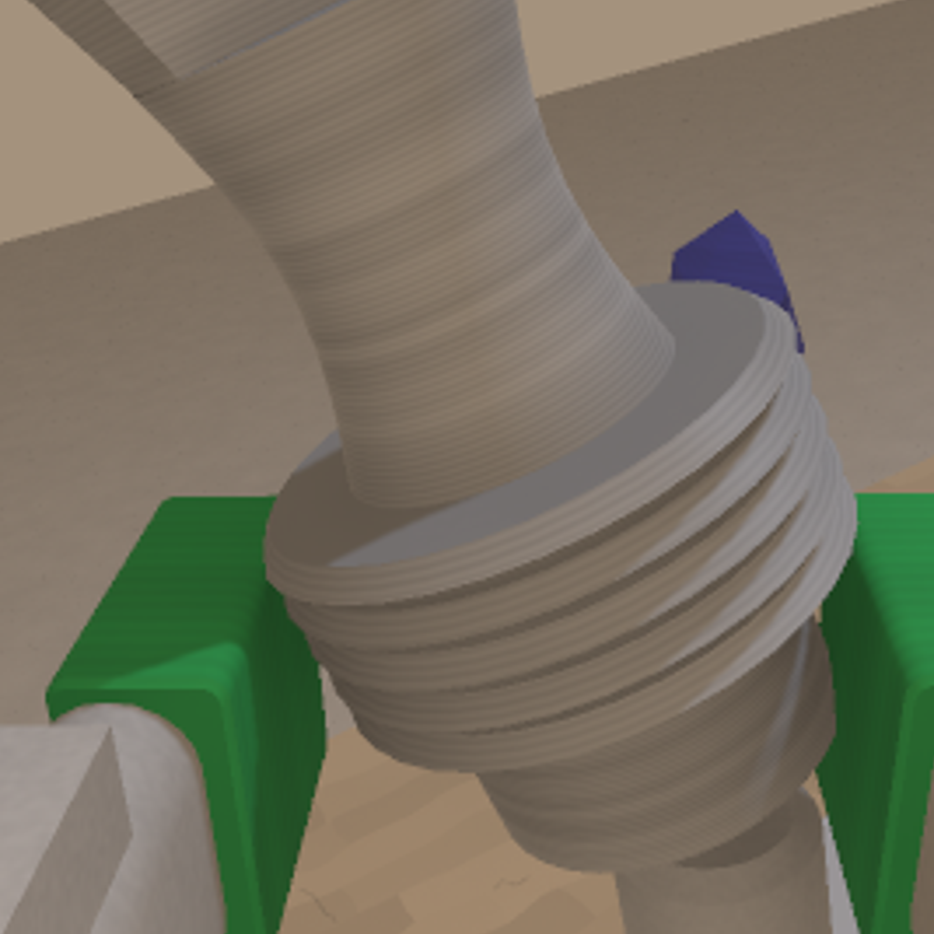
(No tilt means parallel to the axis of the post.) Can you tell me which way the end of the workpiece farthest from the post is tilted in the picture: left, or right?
Left
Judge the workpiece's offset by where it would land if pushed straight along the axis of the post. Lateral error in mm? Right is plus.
-3 mm
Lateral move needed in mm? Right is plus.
3 mm
